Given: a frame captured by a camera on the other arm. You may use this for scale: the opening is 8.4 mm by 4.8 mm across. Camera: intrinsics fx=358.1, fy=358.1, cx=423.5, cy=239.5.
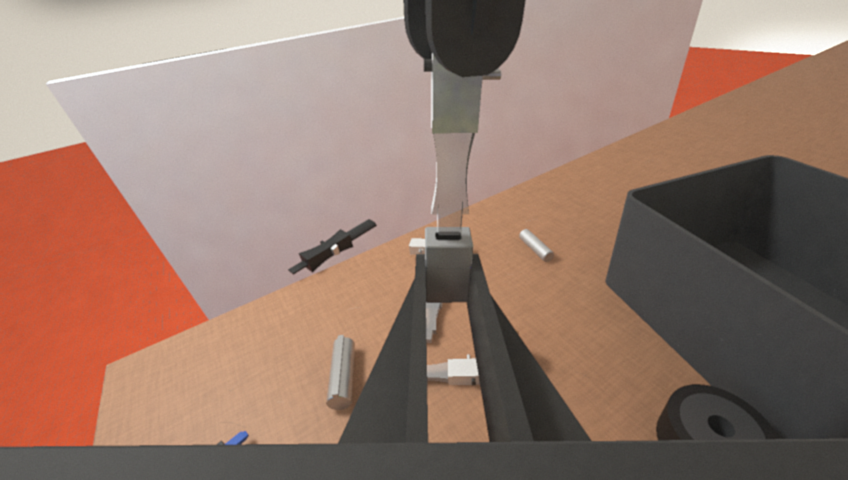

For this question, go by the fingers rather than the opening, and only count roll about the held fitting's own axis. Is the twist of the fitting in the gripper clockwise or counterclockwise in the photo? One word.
clockwise
